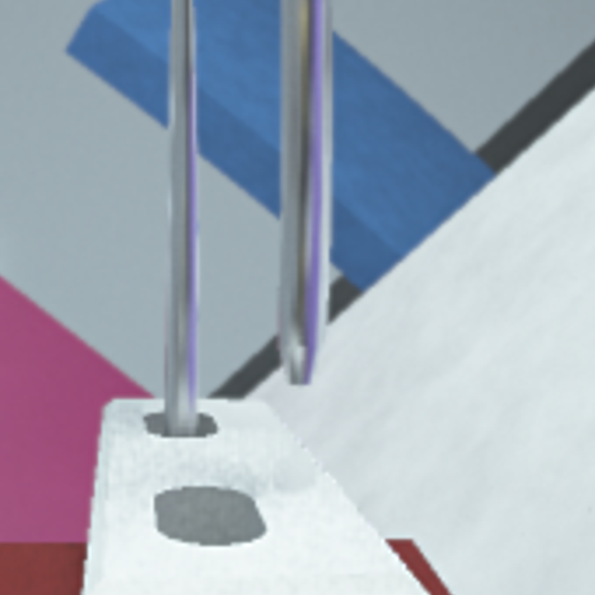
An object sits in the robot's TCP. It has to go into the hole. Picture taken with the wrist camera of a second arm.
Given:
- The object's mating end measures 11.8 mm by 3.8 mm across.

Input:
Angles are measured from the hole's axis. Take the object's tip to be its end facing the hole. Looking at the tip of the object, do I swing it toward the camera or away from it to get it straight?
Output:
Toward

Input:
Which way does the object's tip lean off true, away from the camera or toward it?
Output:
Away

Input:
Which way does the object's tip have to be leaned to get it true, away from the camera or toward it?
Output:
Toward

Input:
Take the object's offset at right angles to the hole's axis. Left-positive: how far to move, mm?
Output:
8.3 mm

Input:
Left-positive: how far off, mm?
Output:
-8.3 mm

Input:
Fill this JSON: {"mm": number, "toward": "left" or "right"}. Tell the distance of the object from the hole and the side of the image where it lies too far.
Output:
{"mm": 8.3, "toward": "right"}

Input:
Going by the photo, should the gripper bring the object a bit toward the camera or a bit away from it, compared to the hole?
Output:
A bit toward the camera, 8.6 mm.

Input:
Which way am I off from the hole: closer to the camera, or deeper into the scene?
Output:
Deeper into the scene.
